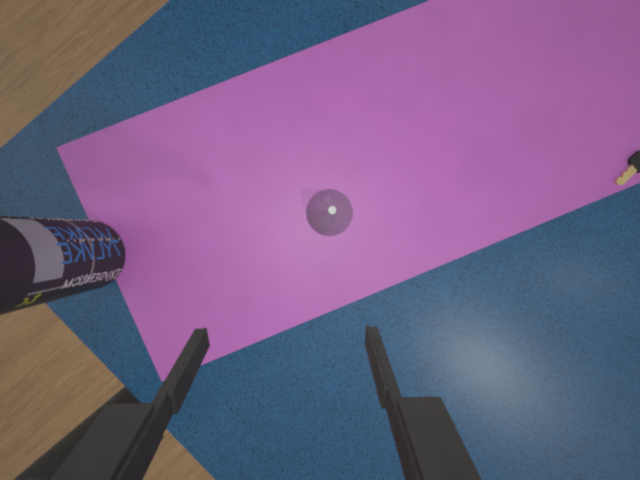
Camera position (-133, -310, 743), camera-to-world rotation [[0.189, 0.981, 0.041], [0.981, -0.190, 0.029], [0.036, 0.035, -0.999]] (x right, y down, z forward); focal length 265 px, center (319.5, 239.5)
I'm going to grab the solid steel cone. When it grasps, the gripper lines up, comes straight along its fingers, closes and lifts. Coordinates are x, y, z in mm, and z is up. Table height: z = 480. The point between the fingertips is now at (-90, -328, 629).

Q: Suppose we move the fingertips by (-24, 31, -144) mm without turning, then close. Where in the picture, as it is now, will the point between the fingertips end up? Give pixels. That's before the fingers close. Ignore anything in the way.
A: (326, 247)

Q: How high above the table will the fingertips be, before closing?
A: 5 mm

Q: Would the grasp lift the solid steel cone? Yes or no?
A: No
